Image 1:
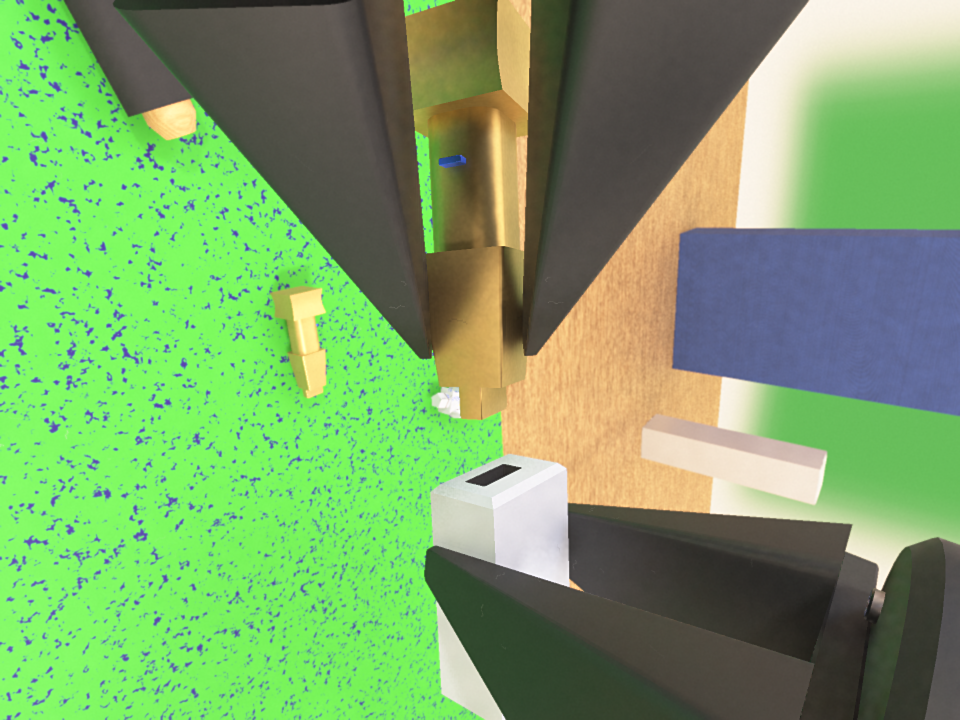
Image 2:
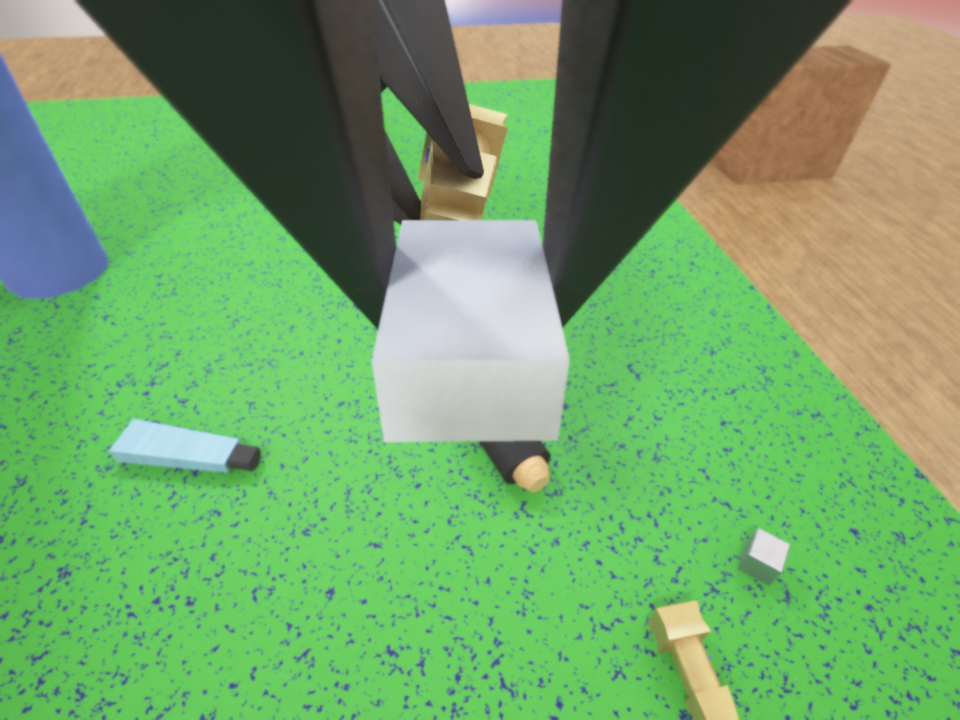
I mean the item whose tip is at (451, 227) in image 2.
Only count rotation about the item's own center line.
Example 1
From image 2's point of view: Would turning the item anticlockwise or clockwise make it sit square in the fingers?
clockwise
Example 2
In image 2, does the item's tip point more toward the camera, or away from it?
toward
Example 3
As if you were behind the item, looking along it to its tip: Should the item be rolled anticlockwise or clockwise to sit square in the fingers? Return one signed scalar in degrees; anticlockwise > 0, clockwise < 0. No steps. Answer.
25
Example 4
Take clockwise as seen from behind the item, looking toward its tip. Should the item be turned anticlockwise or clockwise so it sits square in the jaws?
anticlockwise
